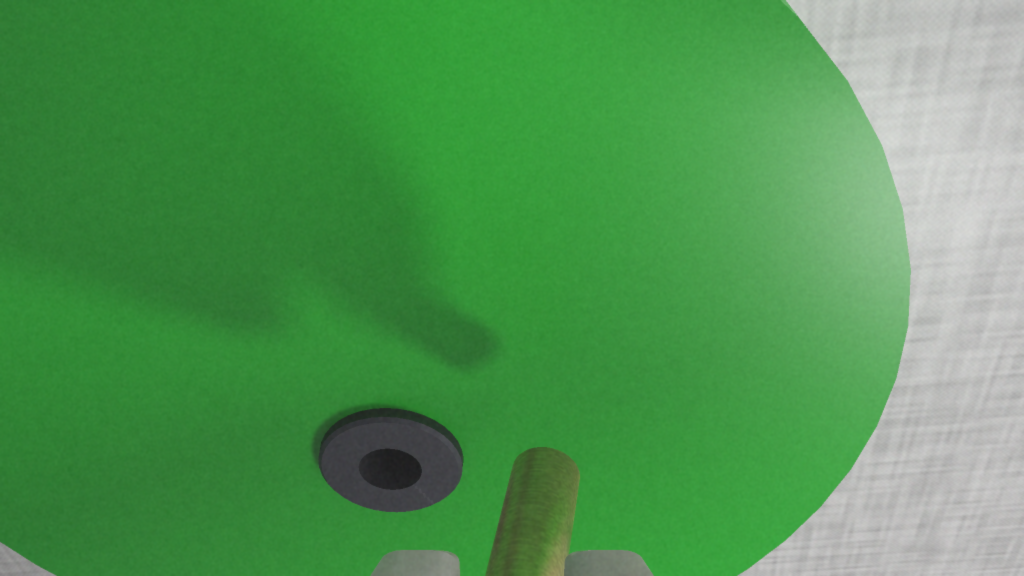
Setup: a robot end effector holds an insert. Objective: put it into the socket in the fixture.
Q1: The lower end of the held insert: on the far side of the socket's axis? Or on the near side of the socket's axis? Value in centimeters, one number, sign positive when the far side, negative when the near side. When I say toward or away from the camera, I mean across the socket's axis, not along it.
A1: -1.1
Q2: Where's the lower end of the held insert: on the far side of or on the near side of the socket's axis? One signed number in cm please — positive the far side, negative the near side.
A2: -1.1
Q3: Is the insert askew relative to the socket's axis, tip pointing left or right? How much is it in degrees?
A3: right, 10.3 deg
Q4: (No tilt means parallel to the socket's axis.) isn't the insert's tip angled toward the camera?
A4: no
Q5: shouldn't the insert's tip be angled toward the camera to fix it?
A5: yes
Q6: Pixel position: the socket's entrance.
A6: [390, 469]
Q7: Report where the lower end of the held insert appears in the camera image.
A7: [545, 473]
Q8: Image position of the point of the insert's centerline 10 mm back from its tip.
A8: [529, 558]
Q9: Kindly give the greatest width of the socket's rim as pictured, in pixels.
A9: 63 px
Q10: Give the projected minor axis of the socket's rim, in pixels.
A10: 41 px
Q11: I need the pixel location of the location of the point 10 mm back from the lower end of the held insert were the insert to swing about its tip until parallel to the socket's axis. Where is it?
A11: [549, 571]
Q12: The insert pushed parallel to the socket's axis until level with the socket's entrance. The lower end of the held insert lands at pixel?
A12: [543, 404]
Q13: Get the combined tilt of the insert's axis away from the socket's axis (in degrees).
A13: 13.0 deg
